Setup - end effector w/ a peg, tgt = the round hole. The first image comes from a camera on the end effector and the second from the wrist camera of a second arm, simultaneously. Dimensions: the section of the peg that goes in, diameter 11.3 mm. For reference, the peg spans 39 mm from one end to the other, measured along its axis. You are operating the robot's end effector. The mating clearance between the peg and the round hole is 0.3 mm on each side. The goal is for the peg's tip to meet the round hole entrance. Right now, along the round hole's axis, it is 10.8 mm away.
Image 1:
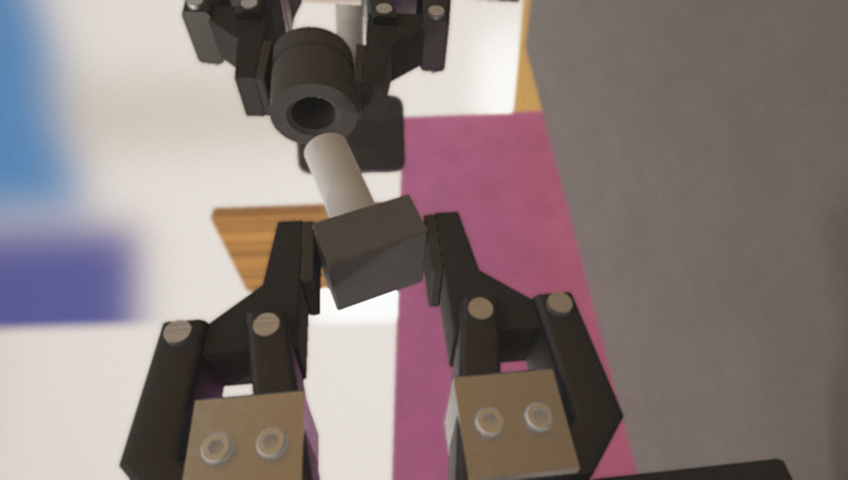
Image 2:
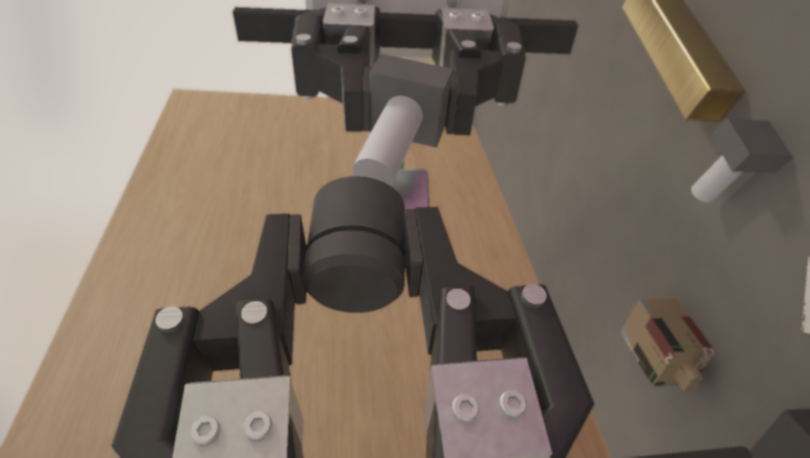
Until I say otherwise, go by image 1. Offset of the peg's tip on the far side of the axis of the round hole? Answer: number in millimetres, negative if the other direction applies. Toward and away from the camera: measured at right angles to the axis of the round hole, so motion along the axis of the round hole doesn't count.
+1
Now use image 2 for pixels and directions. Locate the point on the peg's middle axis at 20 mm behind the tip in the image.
[395, 129]
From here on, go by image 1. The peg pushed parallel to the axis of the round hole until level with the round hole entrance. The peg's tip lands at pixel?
[325, 119]
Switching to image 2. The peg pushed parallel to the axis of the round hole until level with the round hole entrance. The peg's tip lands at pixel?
[371, 206]
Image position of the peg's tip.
[372, 175]
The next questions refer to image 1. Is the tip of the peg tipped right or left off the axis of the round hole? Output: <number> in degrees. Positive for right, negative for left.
-17
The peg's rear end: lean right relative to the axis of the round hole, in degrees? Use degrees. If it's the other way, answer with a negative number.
+17
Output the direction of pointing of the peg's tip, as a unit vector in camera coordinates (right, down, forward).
[-0.39, -0.78, 0.49]
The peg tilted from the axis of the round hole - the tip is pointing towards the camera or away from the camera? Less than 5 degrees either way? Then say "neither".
neither
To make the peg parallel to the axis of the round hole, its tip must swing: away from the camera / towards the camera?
Towards
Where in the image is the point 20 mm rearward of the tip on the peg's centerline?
[351, 208]
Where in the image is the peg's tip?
[325, 149]
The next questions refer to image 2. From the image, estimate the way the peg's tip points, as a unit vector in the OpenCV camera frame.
[-0.29, 0.72, -0.63]
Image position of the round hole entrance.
[359, 208]
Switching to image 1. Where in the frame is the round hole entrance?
[313, 117]
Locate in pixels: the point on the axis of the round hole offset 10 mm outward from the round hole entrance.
[314, 145]
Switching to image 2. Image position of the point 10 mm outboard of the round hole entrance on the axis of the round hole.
[361, 179]
